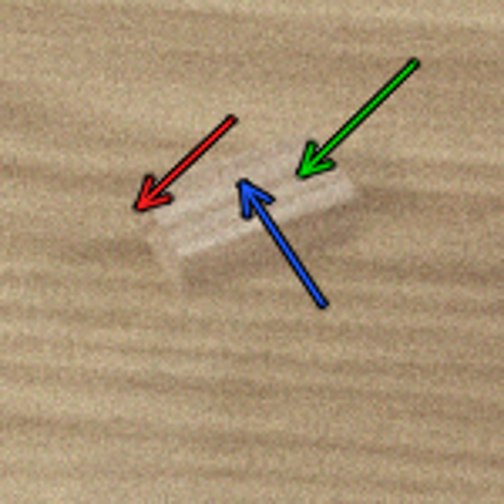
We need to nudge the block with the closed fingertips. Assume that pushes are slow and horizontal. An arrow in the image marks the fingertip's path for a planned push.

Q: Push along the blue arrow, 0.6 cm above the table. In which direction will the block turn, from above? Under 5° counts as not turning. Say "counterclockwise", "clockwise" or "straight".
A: counterclockwise
